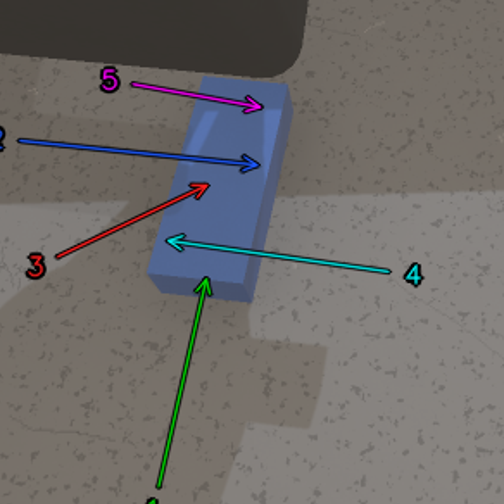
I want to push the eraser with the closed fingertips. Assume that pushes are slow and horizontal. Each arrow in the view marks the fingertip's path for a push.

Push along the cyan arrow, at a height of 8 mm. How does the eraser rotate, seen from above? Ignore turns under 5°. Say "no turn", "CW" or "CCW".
CW
